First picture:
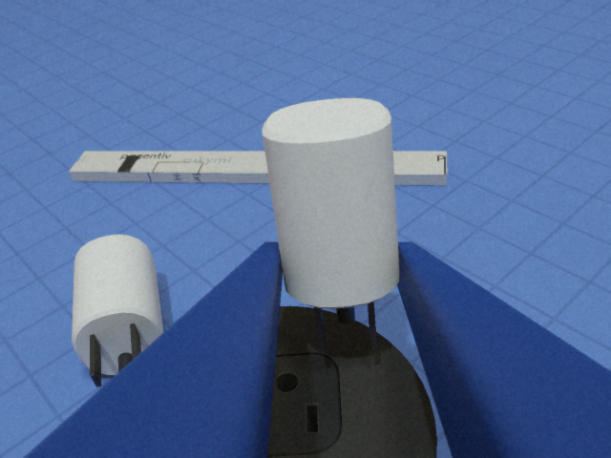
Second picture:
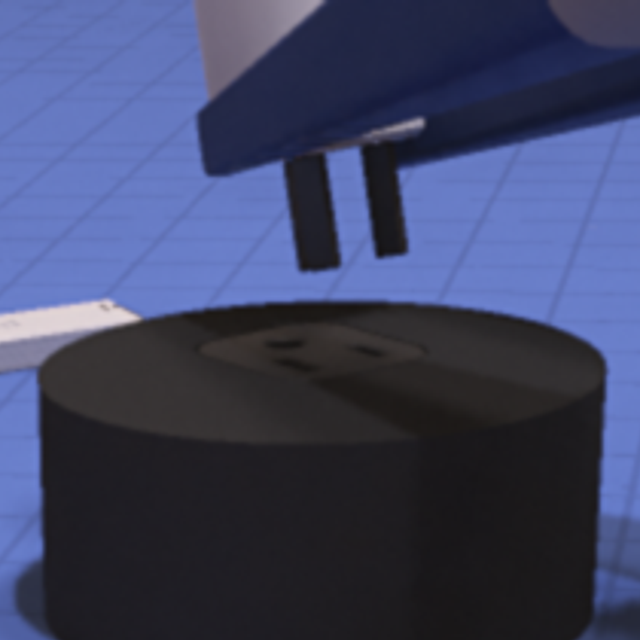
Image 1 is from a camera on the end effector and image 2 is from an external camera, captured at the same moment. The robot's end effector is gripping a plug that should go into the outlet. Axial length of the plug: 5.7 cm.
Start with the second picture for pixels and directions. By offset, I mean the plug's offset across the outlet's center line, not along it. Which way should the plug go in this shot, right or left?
It should go left.
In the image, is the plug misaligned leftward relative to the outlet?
No
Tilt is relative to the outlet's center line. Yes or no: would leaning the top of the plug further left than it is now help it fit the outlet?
no
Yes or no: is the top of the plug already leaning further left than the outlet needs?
yes
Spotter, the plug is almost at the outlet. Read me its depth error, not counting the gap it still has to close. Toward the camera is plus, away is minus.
-21 mm
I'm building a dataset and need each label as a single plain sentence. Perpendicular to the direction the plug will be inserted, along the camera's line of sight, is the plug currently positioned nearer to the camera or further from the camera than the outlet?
It is positioned further from the camera.
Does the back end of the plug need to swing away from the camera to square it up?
No
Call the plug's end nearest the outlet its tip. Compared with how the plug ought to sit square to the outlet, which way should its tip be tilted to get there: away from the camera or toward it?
Away from the camera
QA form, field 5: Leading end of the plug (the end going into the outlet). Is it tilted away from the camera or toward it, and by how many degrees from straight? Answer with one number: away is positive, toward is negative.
-11°
